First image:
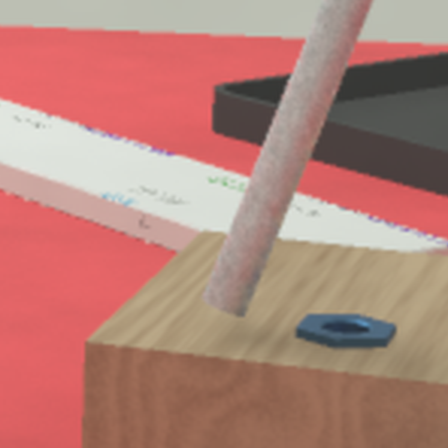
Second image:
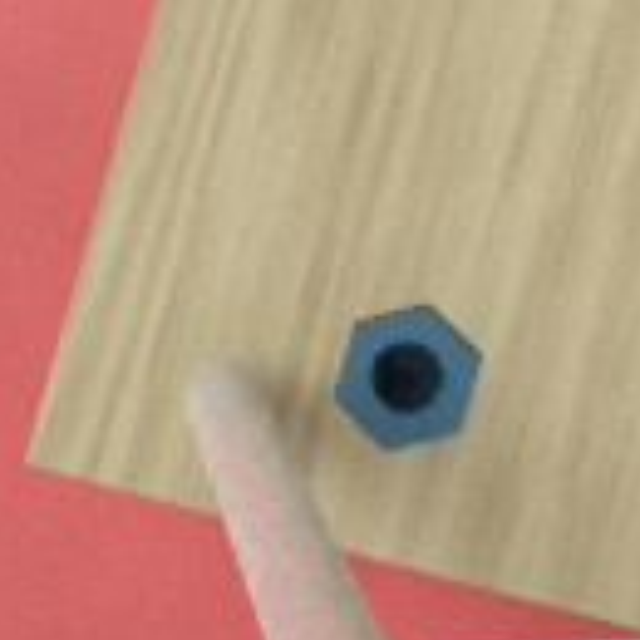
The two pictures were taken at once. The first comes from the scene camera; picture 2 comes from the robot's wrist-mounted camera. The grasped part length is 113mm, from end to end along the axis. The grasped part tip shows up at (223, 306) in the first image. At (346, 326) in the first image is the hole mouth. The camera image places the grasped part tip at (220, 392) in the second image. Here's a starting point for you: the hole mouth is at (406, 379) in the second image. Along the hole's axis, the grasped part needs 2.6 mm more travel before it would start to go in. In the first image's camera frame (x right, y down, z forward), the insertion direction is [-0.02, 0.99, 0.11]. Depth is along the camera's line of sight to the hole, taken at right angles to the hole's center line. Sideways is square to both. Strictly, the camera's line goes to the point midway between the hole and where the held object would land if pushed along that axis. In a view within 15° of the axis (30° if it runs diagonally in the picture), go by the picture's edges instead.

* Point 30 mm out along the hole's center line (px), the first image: (352, 151)
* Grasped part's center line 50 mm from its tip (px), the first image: (333, 35)
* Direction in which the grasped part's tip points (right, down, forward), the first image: [-0.36, 0.93, 0.11]
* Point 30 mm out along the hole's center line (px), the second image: (367, 475)
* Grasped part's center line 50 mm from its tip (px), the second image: (288, 556)
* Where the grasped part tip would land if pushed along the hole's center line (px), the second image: (225, 385)
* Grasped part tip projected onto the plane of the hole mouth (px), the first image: (223, 321)
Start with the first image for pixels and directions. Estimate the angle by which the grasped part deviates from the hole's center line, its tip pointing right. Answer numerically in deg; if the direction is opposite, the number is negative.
-20
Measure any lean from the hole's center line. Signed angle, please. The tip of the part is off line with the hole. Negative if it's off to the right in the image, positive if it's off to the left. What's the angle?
20°
